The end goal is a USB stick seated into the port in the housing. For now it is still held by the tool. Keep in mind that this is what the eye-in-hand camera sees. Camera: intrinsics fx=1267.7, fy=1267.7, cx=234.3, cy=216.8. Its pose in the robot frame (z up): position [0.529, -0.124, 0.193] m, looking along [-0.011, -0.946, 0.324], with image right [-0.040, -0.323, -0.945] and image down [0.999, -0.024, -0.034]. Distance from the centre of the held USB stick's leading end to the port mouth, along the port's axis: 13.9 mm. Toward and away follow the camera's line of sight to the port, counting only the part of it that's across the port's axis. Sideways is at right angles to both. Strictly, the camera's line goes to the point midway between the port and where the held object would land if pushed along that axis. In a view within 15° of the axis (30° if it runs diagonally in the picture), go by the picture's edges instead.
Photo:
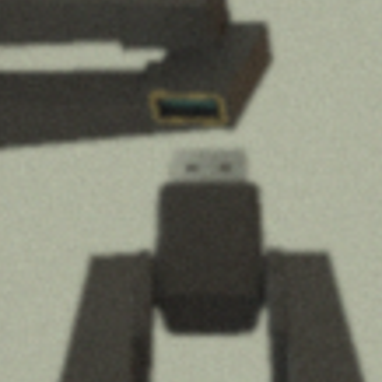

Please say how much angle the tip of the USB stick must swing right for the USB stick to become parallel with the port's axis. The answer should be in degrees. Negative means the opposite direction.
+16
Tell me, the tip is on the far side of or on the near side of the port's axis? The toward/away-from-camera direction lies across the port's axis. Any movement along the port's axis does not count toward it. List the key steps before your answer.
Tip at [208, 160], port at [188, 108]
Gap along the axis ≈ 13.9 mm
Pushed straight in, it lands at [235, 113]
Its miss has a component of 20.6 px to the near side
Scale that way ≈ 4.56 px/mm
Offset = 20.6 / 4.56 = 4.5 mm
=> Near side
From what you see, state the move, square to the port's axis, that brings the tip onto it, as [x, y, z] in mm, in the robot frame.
[-0.7, 0.2, 8.6]
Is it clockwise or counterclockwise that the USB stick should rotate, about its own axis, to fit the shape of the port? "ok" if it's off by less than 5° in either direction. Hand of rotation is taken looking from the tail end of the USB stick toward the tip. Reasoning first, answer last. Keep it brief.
Across its tip, its midline runs from [171, 160] to [246, 159]
Matched to the port, that would run from [172, 165] to [245, 155]
So it's rolled about 9° clockwise
=> Counterclockwise
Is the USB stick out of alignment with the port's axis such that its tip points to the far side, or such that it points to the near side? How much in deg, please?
Far side, 12°
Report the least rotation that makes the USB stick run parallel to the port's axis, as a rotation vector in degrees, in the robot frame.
[15, -12, 0]
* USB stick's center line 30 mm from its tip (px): [210, 277]
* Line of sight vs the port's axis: 40°
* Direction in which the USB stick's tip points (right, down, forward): [-0.02, -0.59, 0.81]
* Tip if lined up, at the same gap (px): [159, 154]
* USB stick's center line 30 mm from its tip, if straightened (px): [140, 279]
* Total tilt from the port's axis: 20°
